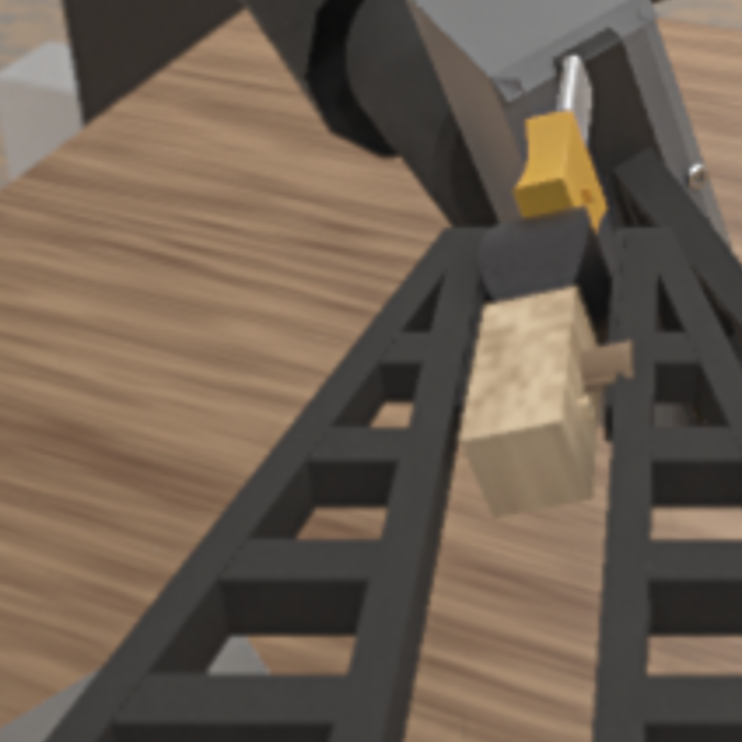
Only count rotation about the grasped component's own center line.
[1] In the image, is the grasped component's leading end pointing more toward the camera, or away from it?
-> away

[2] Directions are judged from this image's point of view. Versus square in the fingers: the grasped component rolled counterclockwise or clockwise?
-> counterclockwise
